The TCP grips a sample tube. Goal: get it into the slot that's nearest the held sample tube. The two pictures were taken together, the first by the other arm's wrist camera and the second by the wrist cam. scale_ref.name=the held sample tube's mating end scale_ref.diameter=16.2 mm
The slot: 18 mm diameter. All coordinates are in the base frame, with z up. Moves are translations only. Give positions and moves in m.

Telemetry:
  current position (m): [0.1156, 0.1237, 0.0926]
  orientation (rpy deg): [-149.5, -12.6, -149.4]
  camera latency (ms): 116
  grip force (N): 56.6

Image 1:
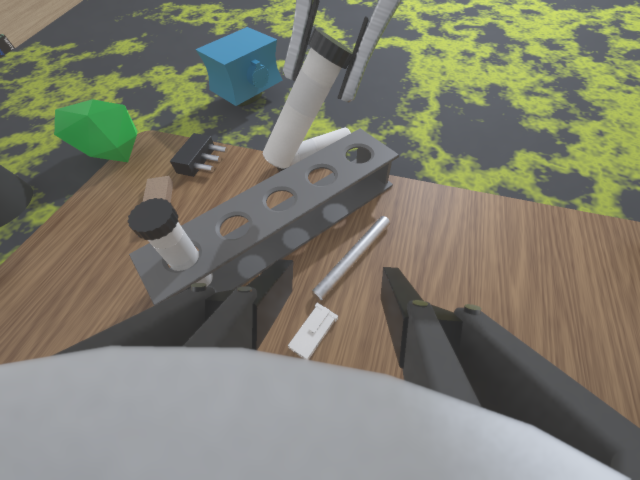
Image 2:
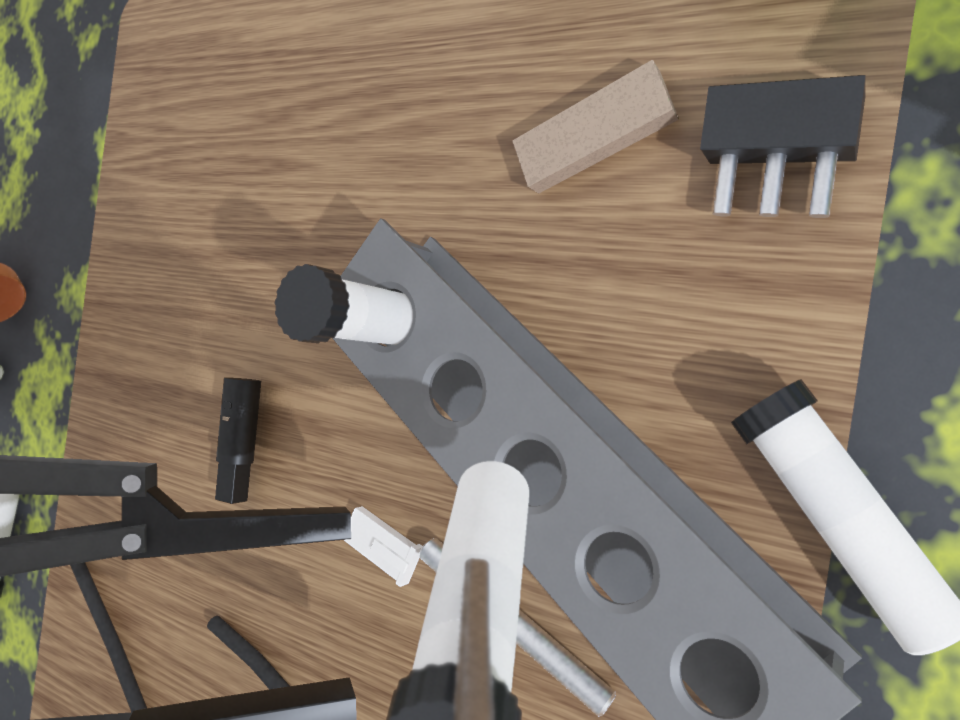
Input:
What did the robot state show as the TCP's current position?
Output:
[0.1156, 0.1237, 0.0926]
